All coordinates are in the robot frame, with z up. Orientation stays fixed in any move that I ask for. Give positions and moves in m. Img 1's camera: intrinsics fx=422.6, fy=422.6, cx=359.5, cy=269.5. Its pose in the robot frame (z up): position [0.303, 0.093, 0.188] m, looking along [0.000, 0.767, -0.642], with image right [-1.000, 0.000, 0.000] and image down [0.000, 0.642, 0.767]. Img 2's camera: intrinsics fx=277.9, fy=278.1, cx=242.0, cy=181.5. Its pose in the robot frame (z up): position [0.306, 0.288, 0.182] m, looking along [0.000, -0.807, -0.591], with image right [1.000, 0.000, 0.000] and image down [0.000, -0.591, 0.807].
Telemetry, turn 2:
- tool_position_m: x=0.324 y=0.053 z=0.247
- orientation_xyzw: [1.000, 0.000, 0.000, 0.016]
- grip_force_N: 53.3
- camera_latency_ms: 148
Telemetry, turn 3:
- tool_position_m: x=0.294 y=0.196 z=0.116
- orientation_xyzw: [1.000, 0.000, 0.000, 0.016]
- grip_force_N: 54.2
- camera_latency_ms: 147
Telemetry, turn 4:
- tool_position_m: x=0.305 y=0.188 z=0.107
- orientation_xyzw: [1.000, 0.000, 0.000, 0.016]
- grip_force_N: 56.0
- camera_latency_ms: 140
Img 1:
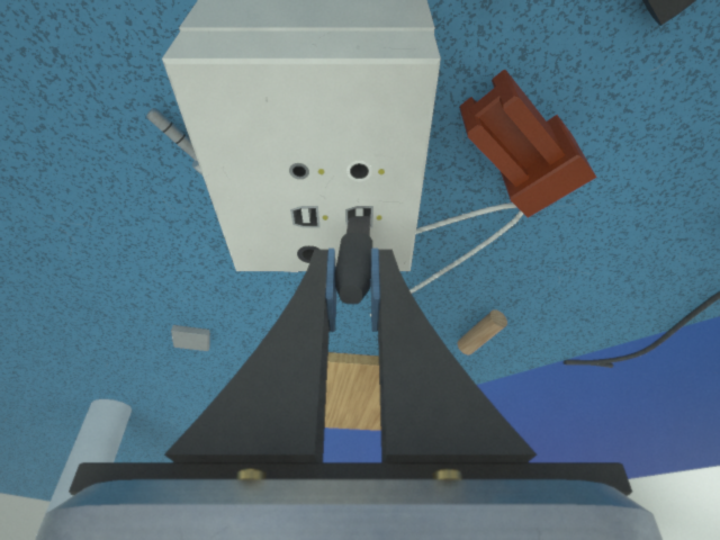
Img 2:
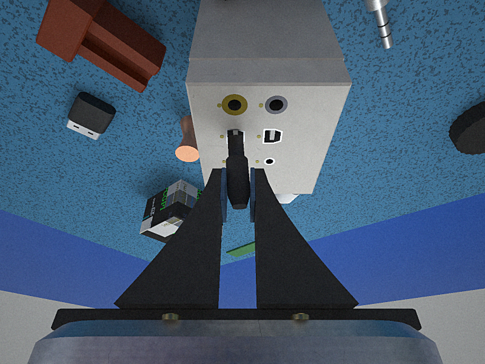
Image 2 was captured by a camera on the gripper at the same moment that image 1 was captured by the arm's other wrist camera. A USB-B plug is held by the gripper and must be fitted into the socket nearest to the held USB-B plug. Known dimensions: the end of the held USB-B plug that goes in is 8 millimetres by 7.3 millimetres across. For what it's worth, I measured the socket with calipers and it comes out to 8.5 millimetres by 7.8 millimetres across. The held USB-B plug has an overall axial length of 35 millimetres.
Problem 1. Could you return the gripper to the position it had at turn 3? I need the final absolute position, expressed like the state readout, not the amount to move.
x=0.294 y=0.196 z=0.116
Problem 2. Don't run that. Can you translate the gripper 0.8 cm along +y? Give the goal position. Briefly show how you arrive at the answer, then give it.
Now at x=0.305 y=0.188 z=0.107
Move by x=0.000 y=0.008 z=0.000
x: 0.305 + 0.000 = 0.305
y: 0.188 + 0.008 = 0.196
z: 0.107 + 0.000 = 0.107
Answer: x=0.305 y=0.196 z=0.107
